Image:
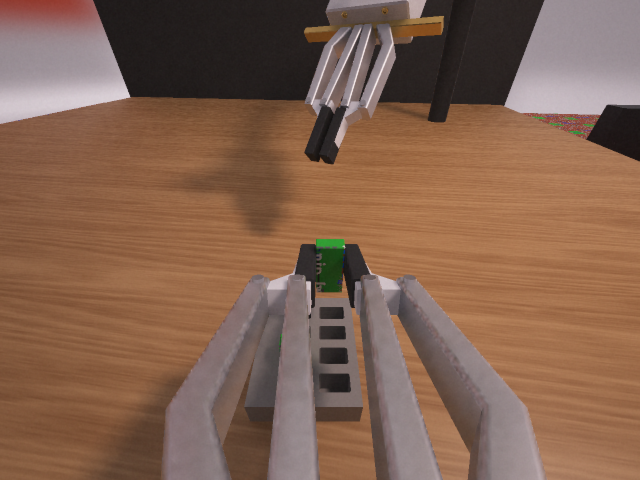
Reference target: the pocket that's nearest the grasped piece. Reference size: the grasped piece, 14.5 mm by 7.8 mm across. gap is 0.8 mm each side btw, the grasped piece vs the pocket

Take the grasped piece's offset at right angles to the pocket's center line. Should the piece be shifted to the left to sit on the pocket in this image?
No
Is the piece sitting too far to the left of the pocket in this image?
Yes
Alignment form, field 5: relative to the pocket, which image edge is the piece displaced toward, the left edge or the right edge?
Left edge
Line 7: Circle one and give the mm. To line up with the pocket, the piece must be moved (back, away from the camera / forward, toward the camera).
Back, away from the camera, 3.0 mm
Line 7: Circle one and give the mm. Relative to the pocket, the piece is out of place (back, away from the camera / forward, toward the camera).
Forward, toward the camera, 3.0 mm
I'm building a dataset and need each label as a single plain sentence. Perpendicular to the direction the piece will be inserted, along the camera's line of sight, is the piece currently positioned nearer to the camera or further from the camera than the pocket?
It is positioned nearer to the camera.
